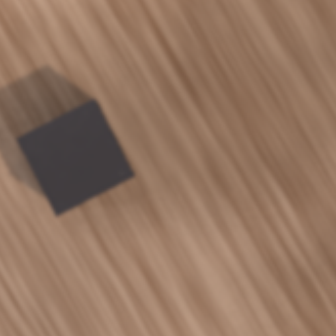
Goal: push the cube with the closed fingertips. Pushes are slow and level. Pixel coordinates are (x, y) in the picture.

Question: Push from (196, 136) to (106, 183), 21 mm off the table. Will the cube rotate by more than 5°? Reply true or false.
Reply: true
